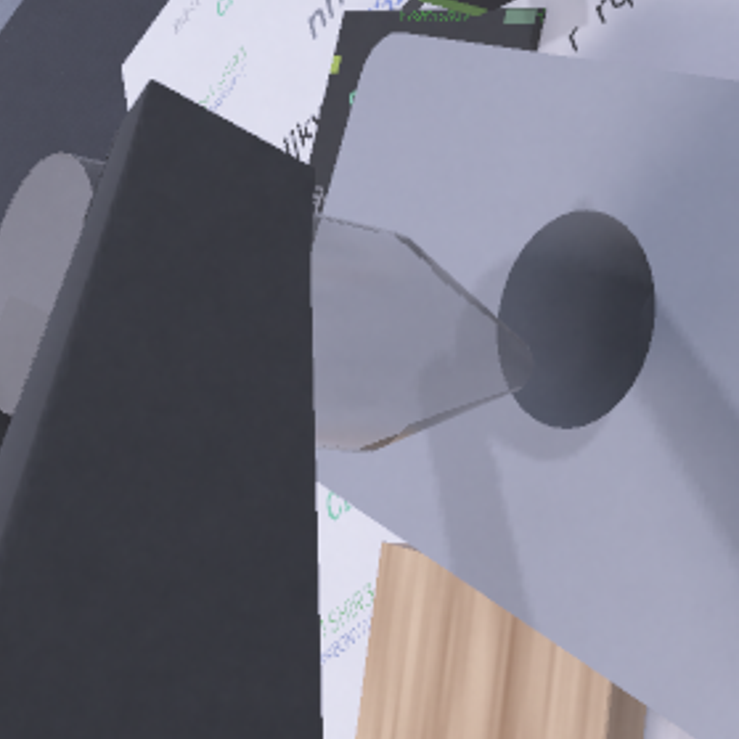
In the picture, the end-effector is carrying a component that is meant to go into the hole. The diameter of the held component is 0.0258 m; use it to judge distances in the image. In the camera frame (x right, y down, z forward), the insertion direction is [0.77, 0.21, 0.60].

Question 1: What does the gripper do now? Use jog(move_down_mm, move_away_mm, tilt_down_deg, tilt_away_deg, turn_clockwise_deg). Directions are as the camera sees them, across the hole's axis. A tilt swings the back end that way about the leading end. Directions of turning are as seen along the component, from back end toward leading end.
jog(-7.5, 4.3, 0, 0, 0)

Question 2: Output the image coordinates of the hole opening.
[571, 317]

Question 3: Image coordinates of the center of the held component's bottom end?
[515, 365]

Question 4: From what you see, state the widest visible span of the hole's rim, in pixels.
220 px

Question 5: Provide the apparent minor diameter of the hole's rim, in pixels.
155 px

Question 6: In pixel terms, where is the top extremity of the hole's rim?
[590, 210]

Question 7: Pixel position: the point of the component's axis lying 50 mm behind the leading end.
[163, 304]

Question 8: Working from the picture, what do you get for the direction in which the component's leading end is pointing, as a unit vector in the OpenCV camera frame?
[0.77, 0.21, 0.60]

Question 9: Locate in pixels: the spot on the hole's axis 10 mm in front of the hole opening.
[517, 306]

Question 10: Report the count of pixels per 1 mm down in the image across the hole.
7.4

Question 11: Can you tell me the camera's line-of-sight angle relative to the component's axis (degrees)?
47°

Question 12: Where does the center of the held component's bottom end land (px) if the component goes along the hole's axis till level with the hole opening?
[584, 377]
